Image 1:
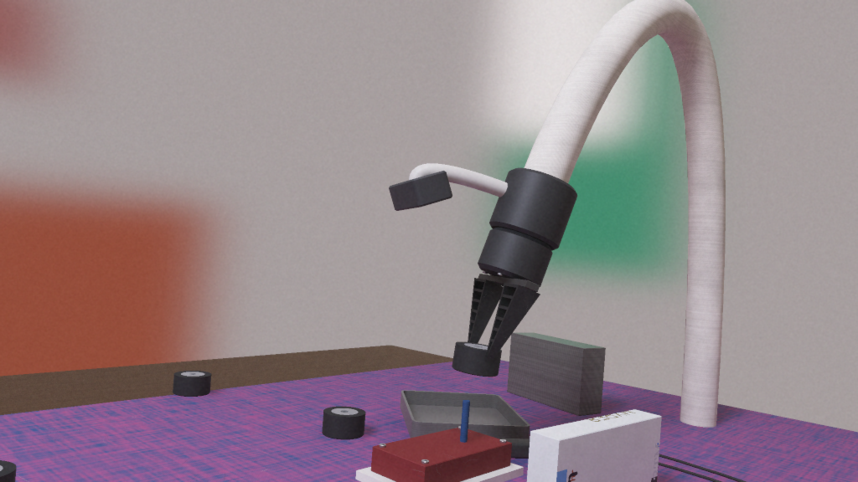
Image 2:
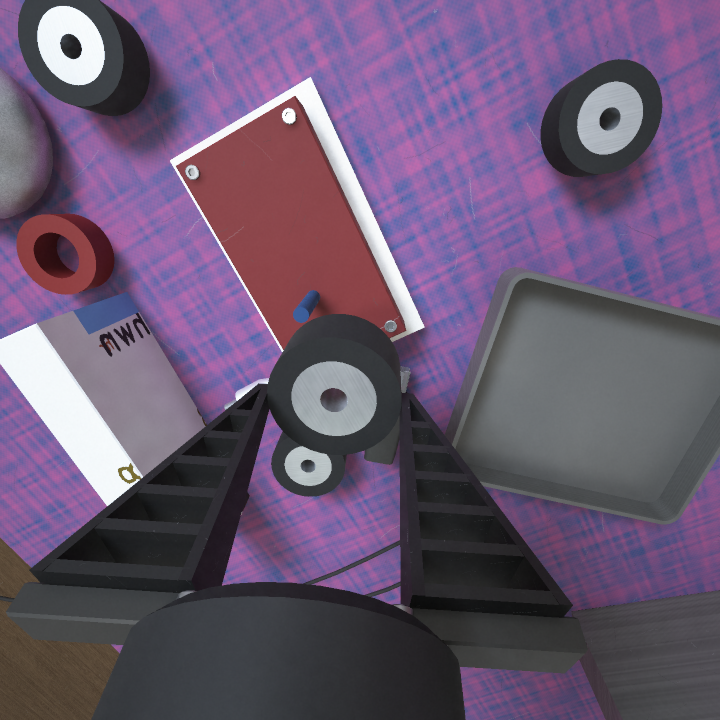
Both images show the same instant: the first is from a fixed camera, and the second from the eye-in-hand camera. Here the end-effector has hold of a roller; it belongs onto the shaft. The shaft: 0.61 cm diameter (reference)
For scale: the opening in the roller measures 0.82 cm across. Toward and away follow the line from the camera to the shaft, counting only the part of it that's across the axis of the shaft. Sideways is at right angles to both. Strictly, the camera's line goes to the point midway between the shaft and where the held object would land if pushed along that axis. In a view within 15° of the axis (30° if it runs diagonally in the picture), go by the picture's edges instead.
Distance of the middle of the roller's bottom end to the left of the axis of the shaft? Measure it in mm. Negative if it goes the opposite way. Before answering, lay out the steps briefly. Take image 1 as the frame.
Leading end at (474, 371), shaft at (466, 400)
Gap along the axis ≈ 21.1 mm
Pushed straight on, it lands at (472, 395)
Its miss has a component of 6.1 px to the right
Scale that way ≈ 1.19 px/mm
Offset = 6.1 / 1.19 = 5.1 mm
Answer: -5.1
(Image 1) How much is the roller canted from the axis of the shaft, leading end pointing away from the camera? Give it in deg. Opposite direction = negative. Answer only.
0
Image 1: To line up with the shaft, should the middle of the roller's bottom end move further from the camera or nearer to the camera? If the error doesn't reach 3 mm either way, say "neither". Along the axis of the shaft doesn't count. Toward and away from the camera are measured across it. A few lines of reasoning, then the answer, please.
Image 1: leading end at (474, 371), shaft at (466, 400)
Image 2: leading end at (341, 368), shaft at (300, 315)
Let g be the gap along the axis, d the offset away from image 1's camera, and s the offset to the right in image 1
s ≈ 5.1 mm
In image 1 it looks 25.1 mm out along the axis: 0.98 g + 0.22 d = 25.1
In image 2 it looks 21.6 mm across the axis (right is positive): 0.98 d + 0.19 s = 21.6
Solving: g = 20.9 mm, d = 21.1 mm
Answer: nearer
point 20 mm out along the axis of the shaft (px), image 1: (468, 376)
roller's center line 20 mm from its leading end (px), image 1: (478, 348)
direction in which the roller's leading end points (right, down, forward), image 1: [-0.16, 0.99, -0.01]
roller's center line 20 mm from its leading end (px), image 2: (334, 397)
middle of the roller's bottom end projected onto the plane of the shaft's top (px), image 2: (346, 349)
